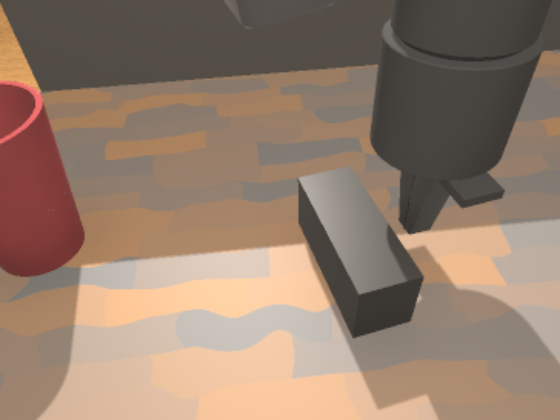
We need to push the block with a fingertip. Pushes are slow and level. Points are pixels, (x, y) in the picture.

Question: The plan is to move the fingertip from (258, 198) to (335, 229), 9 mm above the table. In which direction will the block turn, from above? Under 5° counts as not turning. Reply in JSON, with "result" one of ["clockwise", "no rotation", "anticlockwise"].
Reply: {"result": "clockwise"}
